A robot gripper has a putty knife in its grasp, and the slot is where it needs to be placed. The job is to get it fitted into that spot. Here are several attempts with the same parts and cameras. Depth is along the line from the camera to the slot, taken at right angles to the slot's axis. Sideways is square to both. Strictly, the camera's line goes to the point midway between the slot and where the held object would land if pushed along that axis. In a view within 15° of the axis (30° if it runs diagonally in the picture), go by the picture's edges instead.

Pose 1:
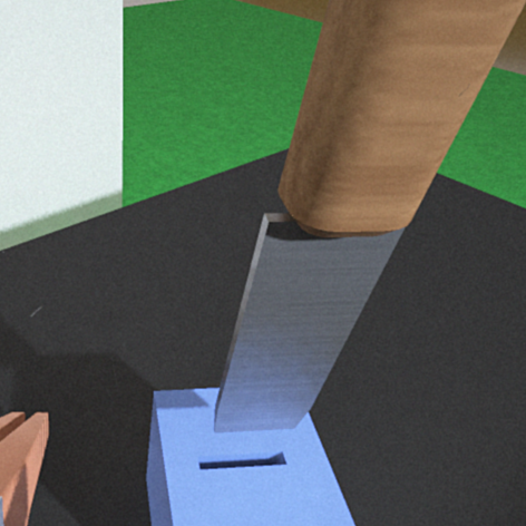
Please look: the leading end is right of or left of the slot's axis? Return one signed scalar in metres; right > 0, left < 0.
0.0000
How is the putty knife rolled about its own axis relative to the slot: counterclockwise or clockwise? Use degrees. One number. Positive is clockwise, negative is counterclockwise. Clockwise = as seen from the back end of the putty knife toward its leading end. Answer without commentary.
0.0
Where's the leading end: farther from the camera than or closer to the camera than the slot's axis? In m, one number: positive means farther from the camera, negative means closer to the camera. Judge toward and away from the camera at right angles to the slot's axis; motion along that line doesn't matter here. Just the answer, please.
0.0000
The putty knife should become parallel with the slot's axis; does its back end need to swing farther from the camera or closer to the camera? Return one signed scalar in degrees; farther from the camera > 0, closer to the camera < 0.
0.0
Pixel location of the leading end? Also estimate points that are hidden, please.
(254, 428)

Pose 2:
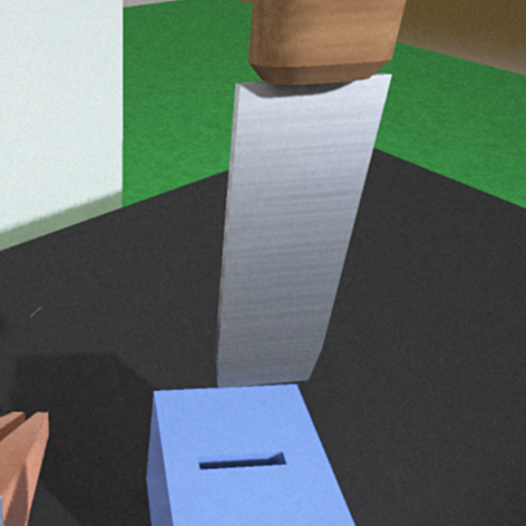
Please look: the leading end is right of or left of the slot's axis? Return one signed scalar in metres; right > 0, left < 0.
-0.0017
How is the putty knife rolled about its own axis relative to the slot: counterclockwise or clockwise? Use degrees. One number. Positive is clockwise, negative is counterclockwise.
-0.5
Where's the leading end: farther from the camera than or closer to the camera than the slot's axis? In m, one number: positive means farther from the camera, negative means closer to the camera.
0.0007
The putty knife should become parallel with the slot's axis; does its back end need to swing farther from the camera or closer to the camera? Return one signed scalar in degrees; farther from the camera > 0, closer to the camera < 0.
-7.9
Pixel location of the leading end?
(262, 382)

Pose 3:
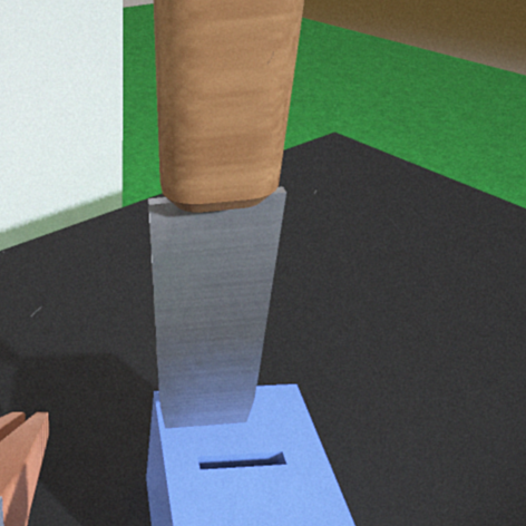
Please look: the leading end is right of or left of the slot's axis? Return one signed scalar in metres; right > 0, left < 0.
-0.0107
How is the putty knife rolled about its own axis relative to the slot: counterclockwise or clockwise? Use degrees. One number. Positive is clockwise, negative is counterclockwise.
2.6
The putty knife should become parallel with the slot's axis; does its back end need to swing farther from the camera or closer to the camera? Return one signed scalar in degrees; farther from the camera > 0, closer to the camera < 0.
-3.2
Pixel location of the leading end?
(205, 423)

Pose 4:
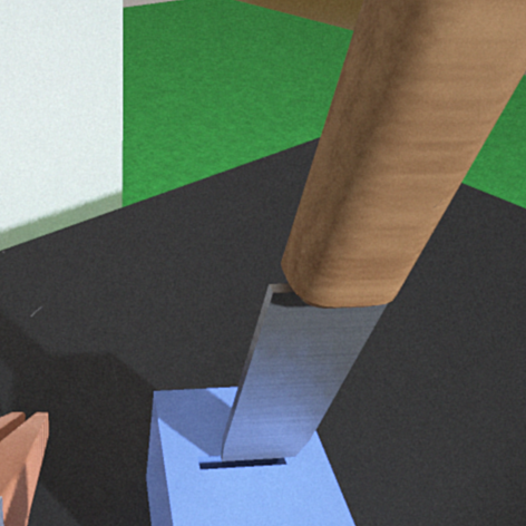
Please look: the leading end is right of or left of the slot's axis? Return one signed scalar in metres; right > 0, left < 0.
0.0033
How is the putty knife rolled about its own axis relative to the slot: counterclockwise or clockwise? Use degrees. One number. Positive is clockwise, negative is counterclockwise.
0.0
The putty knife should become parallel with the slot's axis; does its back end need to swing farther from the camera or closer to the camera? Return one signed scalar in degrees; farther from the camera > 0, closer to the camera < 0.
0.0
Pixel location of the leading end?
(258, 457)

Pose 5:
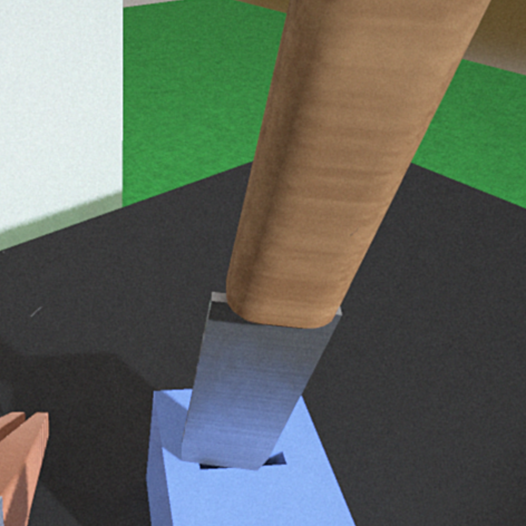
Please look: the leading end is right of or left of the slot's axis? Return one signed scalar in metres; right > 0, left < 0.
-0.0048
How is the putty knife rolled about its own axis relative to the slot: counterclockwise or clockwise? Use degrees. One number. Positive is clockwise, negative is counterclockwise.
12.3
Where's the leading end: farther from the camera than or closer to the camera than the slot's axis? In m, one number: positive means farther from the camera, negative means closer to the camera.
-0.0035
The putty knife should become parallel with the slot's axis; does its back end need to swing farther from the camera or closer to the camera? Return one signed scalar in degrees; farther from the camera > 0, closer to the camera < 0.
1.4
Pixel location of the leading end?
(219, 464)
